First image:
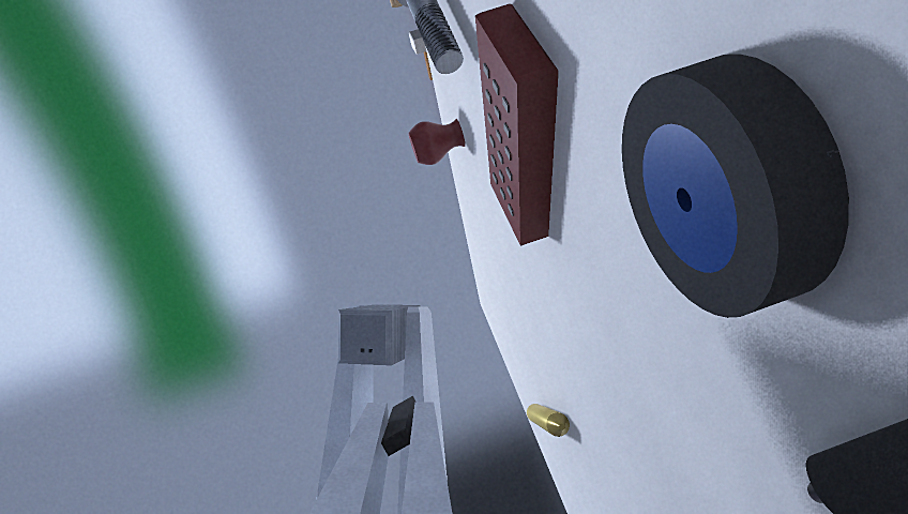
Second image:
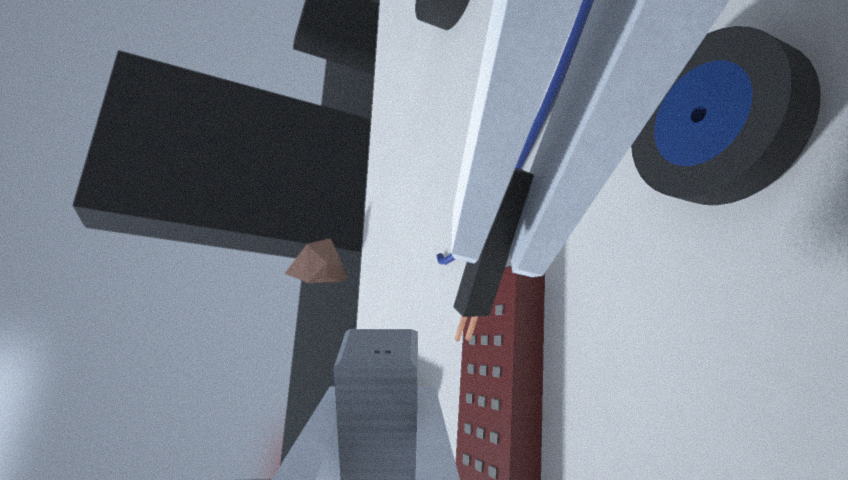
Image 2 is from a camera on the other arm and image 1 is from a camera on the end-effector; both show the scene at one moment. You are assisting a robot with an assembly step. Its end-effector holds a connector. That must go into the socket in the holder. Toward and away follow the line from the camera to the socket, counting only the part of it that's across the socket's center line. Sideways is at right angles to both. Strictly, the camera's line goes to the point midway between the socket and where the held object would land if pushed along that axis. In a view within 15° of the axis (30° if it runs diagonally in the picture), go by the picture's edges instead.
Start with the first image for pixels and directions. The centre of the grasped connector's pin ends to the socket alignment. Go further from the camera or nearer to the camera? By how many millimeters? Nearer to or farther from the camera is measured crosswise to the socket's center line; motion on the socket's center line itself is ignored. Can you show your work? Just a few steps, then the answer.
The first image: tip at [407, 400], socket at [366, 350]
The second image: tip at [462, 339], socket at [382, 351]
Let g be the gap along the axis, d the offset away from the first image's camera, and s the offset downward in the first image
s ≈ 18.3 mm
In the first image it looks -6.3 mm out along the axis: 0.41 g + 0.9 d - 0.13 s = -6.3
In the second image it looks 1.5 mm out along the axis: 0.87 g - 0.19 d - 0.46 s = 1.5
Solving: g = 9.5 mm, d = -8.7 mm
Answer: 8.7 mm further
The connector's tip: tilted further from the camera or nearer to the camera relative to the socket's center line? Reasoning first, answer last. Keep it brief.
Tip at [407, 400]
30 mm back along its center line: [398, 437]
If it were straight, that would be at [365, 432]
The difference has a component of 25.6 px nearer to the camera
At about 4.21 px/mm, that's 25.6 / 4.21 = 6.1 mm
Its back end leans asin(6.1 / 30) = 12° that way, so its tip points further from the camera
Answer: Further
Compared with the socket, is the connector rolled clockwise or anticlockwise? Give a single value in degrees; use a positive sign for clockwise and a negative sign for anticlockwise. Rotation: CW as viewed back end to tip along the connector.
-29
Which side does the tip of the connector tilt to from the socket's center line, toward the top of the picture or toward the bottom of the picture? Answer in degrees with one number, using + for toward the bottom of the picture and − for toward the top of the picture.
-8
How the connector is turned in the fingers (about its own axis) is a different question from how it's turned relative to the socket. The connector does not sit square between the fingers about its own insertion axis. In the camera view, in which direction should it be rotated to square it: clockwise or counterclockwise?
Clockwise
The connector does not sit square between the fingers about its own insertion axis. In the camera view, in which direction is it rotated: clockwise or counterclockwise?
Counterclockwise
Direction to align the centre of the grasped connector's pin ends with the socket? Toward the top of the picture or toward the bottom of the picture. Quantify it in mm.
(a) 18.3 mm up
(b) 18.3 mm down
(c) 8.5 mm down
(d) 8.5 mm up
a
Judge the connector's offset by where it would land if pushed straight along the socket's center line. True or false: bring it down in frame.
False
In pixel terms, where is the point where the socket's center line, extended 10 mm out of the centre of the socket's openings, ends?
[352, 355]
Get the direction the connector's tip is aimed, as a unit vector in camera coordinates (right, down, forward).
[-0.02, 0.01, 1.00]
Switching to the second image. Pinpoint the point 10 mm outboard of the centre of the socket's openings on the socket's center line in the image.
[381, 310]
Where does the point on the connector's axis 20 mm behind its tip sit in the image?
[492, 242]
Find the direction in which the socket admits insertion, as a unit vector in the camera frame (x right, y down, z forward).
[0.00, 0.96, 0.29]
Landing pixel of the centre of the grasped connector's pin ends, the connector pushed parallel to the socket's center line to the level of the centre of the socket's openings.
[461, 383]
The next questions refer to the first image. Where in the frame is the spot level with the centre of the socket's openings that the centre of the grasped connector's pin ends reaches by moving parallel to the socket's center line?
[417, 393]
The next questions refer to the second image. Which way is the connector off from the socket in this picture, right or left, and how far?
Right, 16.2 mm
